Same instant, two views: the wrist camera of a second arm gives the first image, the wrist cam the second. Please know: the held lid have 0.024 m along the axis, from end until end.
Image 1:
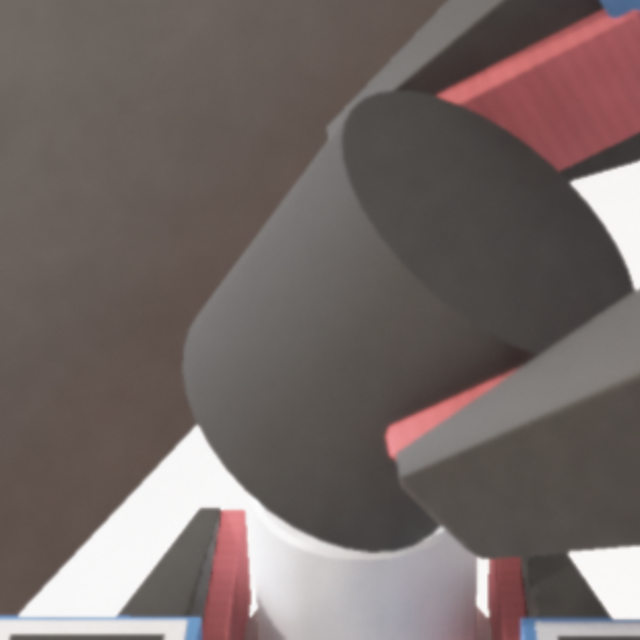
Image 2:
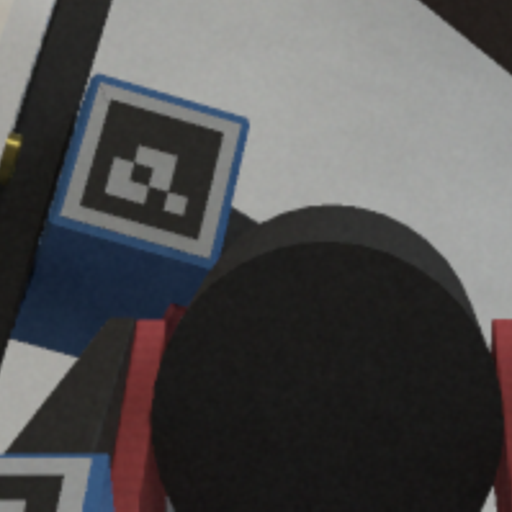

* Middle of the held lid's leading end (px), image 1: [323, 412]
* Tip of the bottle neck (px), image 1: [364, 476]
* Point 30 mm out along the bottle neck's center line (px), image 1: [358, 175]
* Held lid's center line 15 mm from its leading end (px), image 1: [424, 296]
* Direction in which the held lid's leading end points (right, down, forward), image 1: [-0.53, 0.69, 0.50]
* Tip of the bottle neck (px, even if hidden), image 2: [359, 444]
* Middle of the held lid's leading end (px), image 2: [332, 353]
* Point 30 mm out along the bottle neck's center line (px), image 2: [474, 339]
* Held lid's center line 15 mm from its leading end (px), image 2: [329, 391]
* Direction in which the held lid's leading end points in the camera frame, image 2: [0.03, 0.07, 1.00]
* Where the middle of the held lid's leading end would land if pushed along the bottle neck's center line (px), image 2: [295, 393]
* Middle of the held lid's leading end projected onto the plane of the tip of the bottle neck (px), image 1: [327, 527]

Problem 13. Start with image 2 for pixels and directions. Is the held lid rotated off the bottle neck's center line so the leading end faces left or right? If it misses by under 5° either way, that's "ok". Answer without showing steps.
Right

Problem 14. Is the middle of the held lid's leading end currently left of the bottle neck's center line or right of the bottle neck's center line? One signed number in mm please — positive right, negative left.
-6.2

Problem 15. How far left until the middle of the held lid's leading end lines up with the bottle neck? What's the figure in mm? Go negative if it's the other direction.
-6.2

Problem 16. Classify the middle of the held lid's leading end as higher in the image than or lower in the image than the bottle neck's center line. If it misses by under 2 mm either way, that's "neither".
Higher

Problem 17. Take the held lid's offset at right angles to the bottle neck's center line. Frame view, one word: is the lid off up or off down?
up

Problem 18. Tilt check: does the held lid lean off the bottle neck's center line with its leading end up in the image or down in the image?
Up

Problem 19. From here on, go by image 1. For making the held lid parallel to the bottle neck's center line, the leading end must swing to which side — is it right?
Yes

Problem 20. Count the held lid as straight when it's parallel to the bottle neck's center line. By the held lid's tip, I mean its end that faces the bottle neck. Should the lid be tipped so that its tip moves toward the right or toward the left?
Its tip should move toward the right.
